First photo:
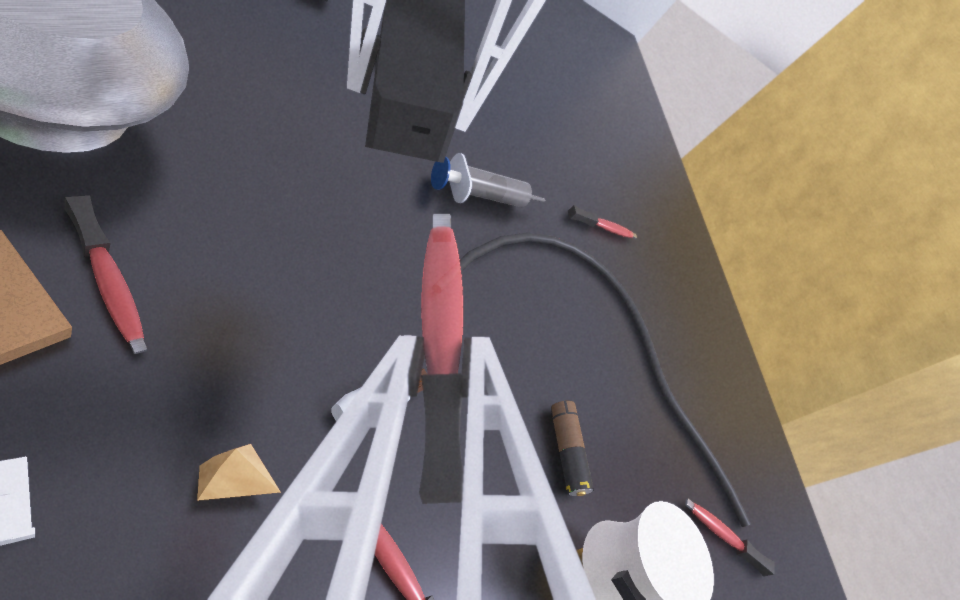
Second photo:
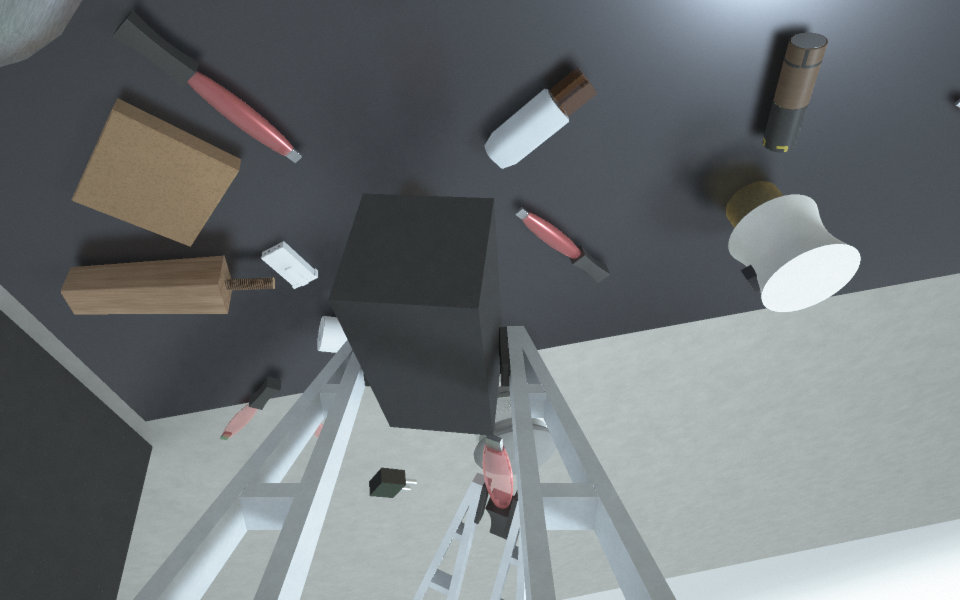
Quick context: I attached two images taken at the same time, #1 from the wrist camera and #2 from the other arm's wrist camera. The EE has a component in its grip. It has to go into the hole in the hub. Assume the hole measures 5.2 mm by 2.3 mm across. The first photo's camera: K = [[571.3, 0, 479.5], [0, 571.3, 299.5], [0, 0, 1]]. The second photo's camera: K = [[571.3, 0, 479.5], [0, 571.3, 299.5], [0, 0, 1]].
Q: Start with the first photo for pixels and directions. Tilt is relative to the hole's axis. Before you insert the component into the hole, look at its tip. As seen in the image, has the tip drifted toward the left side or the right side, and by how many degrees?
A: The left side, 2 degrees

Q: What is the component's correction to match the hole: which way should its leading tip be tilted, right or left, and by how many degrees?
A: Right, 2 degrees

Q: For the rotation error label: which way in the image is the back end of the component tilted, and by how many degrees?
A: Right, 2°

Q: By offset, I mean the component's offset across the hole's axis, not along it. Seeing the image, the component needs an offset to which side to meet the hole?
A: The left

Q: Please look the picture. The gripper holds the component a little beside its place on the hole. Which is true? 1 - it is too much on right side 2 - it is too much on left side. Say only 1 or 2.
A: 1

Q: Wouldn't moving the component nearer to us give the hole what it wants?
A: Yes

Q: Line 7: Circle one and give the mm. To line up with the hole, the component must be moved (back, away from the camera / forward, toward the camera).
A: Forward, toward the camera, 2.3 mm

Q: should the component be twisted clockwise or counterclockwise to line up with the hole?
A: clockwise

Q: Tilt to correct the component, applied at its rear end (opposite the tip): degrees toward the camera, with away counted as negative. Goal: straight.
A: -5°

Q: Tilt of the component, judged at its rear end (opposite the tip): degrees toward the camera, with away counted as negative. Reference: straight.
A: 5°
